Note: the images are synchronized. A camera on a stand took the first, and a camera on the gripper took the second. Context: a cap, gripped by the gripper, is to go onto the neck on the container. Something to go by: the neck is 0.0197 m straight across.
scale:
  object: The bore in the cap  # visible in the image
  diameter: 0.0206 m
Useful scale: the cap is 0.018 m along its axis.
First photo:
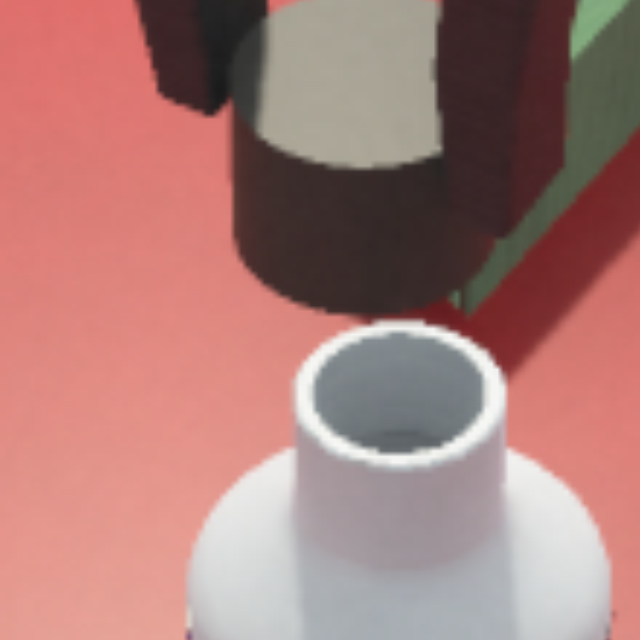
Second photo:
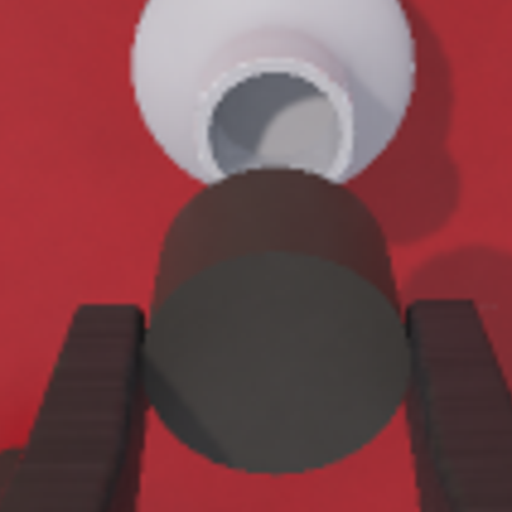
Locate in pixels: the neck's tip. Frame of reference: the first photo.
(399, 392)
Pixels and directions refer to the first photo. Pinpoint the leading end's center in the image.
(365, 227)
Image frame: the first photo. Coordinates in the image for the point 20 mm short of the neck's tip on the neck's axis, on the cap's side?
(399, 232)
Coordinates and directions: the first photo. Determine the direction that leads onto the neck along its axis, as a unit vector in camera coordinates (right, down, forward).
[0.06, 0.69, 0.72]
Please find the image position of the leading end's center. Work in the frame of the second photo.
(274, 272)
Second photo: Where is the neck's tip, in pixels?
(275, 135)
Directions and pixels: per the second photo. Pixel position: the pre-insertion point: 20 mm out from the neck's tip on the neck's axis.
(276, 207)
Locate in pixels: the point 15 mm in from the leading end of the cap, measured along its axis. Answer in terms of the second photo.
(275, 353)
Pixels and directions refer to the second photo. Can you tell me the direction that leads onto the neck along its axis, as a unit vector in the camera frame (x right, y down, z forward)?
[0.00, -0.45, 0.89]
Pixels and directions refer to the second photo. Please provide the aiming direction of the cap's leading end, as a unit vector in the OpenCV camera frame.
[0.00, -0.45, 0.89]
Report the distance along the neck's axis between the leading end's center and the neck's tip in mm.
24.5 mm
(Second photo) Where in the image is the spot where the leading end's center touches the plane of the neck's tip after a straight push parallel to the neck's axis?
(272, 175)
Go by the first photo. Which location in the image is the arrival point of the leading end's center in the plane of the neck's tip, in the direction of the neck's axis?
(365, 424)
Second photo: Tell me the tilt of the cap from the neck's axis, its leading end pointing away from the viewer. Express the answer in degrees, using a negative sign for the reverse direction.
0
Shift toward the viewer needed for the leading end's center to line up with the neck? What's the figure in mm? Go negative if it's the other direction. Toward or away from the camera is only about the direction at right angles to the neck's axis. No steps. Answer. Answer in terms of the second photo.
5.2
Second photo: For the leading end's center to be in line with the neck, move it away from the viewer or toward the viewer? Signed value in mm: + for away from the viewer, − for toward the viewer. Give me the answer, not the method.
-5.2
